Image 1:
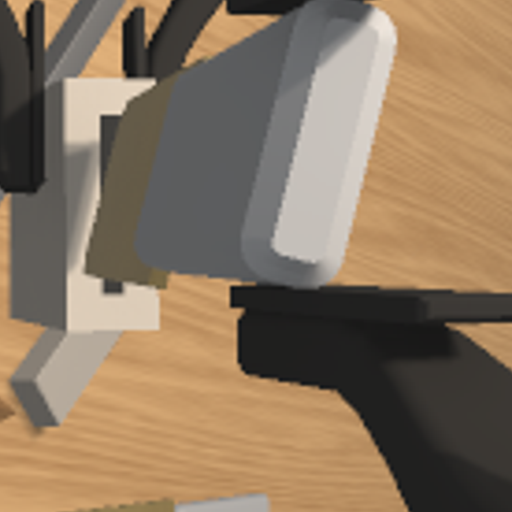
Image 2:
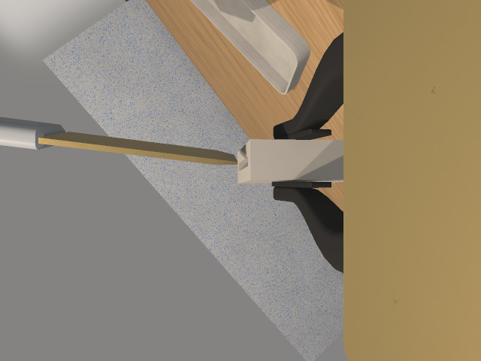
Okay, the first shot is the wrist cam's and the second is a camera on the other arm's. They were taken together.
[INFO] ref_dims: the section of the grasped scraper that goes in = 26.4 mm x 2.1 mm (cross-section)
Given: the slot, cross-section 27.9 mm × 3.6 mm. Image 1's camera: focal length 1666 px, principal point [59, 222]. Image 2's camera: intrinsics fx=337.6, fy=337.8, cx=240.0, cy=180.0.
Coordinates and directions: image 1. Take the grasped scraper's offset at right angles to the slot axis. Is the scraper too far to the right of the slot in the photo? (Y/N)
N
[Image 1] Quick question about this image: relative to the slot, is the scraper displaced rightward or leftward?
It's displaced leftward.
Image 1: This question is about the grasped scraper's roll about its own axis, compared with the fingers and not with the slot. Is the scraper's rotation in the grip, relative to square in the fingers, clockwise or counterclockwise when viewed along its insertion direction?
Clockwise
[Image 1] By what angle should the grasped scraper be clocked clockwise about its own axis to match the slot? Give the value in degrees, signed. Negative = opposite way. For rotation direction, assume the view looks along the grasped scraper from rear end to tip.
-15.0
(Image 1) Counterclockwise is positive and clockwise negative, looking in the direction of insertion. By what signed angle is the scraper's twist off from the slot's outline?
-15.0°
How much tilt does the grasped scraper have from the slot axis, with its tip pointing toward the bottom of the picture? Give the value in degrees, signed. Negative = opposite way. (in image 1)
-0.1
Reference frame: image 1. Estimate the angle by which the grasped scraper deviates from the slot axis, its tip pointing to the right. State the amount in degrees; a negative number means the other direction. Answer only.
+7.0
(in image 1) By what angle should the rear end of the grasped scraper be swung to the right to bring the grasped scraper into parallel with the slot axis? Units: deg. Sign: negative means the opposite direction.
+7.0
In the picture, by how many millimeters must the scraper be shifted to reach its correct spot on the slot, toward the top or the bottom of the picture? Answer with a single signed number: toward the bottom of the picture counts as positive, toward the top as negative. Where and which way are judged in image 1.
+2.0 mm
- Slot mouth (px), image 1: [112, 204]
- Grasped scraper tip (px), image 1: [105, 190]
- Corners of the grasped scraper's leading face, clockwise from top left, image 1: [117, 128], [123, 130], [92, 253], [86, 251]
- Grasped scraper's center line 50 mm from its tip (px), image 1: [157, 178]
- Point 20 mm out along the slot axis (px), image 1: [147, 201]
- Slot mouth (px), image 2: [243, 164]
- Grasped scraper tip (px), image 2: [235, 159]
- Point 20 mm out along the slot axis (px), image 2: [194, 164]
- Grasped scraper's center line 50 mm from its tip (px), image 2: [109, 143]
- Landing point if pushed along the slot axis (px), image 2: [243, 159]
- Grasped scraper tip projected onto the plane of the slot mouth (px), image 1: [99, 191]
